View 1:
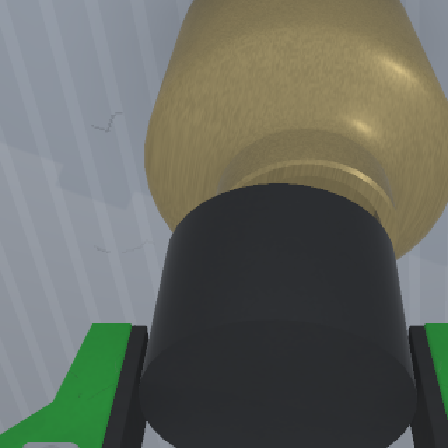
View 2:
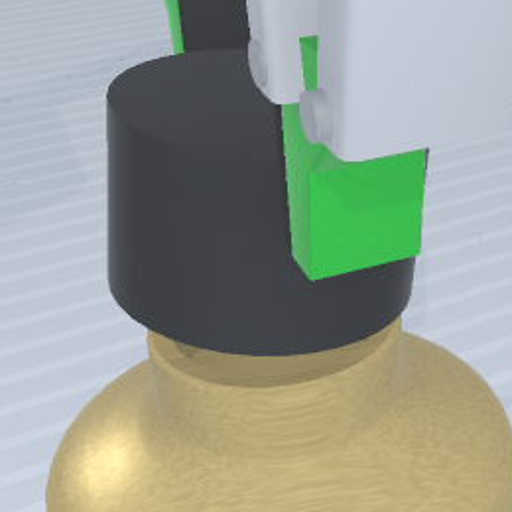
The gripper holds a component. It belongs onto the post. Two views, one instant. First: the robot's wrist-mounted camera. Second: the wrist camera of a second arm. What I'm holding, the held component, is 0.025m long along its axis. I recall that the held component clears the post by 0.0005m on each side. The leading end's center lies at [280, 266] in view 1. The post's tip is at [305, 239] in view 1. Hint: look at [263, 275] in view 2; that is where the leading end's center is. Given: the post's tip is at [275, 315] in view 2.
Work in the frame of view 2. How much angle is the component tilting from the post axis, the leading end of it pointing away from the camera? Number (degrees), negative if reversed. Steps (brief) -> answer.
Leading end at [263, 275]
20 mm back along its center line: [272, 136]
If it were straight, that would be at [251, 137]
The difference has a component of 0.7 px away from the camera
At about 3.11 px/mm, that's 0.7 / 3.11 = 0.2 mm
Its back end leans asin(0.2 / 20) = 1° that way, so its leading end points towards the camera
Answer: -1

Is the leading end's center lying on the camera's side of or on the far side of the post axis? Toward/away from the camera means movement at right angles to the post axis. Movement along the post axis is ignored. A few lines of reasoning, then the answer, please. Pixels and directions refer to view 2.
View 2: leading end at [263, 275], post at [275, 315]
View 1: leading end at [280, 266], post at [305, 239]
Let g be the gap along the axis, d the offset away from view 2's camera, and s the offset to the right in view 2
s ≈ -1.1 mm
In view 2 it looks 5.4 mm out along the axis: 0.85 g + 0.53 d = 5.4
In view 1 it looks -4.6 mm across the axis (right is positive): 0.95 d - 0.32 s = -4.6
Solving: g = 9.6 mm, d = -5.2 mm
Answer: camera's side

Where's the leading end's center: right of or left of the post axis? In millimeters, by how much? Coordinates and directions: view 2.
1.1 mm left

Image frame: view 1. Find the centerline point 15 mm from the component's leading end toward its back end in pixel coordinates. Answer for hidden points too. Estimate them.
[278, 343]

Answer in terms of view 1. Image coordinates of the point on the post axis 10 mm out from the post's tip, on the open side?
[307, 278]

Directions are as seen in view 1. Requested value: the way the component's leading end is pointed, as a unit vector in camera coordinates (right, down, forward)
[0.02, -0.56, 0.83]

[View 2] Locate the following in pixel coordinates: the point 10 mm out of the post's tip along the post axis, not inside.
[270, 254]

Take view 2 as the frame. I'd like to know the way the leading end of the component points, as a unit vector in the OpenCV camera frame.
[-0.13, 0.91, 0.40]

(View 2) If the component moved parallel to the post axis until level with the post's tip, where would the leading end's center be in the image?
[269, 336]

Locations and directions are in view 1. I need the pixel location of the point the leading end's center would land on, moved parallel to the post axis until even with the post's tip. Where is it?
[280, 229]

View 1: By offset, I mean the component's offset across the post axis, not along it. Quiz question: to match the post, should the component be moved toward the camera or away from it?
Away from it

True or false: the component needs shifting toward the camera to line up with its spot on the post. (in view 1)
False
